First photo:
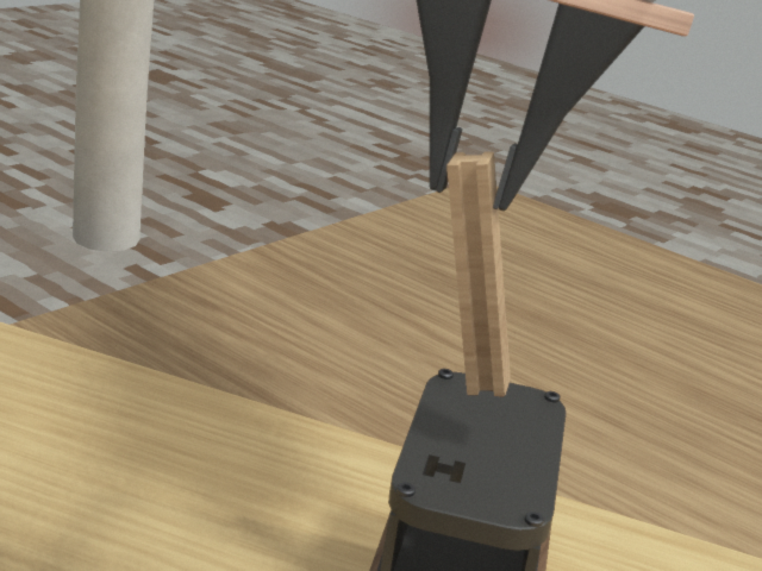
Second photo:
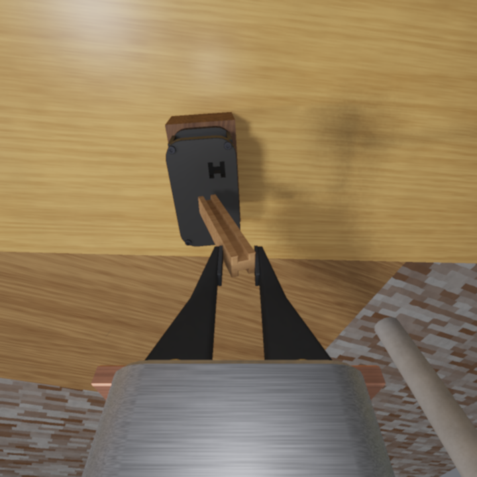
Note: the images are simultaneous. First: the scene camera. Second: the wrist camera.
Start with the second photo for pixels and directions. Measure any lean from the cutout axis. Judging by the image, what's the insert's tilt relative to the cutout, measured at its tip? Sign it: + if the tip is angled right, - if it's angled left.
-13.5°
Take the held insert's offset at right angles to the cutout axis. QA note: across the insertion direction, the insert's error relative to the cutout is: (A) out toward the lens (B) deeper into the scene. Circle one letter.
B
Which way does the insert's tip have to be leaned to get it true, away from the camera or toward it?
Toward
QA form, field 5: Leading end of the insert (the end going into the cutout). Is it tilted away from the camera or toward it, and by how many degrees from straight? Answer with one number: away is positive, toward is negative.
1.5°
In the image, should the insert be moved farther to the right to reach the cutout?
Yes
